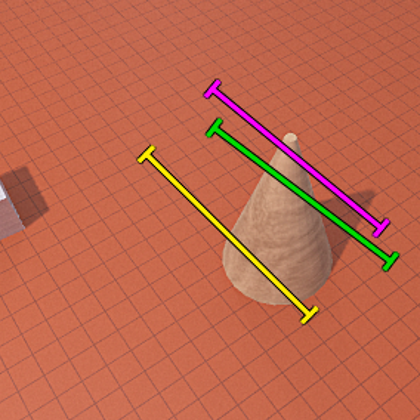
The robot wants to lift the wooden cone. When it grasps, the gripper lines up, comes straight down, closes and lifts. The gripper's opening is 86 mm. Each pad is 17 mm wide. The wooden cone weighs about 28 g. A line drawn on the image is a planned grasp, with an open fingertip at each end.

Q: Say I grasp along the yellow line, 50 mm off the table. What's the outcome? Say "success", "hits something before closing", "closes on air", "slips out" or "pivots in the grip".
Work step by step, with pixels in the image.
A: Open fingertips: [146, 154] and [309, 315]
Way in: clear.
Between the pads: nothing. They close 14 mm to the side of it.
Answer: closes on air
